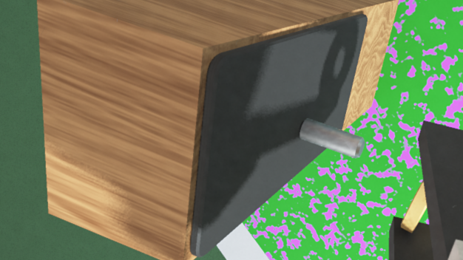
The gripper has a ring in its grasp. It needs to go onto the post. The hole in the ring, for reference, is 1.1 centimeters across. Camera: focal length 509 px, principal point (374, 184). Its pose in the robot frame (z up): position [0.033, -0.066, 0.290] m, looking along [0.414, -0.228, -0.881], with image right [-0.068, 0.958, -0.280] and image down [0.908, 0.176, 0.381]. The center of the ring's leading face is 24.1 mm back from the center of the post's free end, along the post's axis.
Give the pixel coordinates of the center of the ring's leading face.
(422, 186)
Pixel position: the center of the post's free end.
(361, 148)
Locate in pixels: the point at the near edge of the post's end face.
(360, 148)
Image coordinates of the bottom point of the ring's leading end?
(400, 226)
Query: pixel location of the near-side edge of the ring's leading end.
(419, 186)
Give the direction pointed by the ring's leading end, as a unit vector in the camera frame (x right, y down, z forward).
[-0.87, -0.47, 0.13]
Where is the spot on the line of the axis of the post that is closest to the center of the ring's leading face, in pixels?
(429, 172)
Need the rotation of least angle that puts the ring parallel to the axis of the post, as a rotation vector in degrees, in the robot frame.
[-3, 1, 8]
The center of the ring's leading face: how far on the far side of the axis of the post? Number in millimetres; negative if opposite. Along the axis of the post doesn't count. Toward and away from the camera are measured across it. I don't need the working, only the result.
-9.6
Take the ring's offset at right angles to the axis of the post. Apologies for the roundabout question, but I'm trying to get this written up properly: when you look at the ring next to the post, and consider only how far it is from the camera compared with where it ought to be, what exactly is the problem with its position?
It's too close to the camera
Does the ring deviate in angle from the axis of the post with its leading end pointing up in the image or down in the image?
Up
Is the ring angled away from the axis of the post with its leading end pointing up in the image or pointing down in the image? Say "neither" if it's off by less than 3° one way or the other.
Up
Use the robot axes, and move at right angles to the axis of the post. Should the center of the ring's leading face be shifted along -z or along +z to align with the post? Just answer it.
-z
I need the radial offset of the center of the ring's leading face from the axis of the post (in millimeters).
10.7 mm
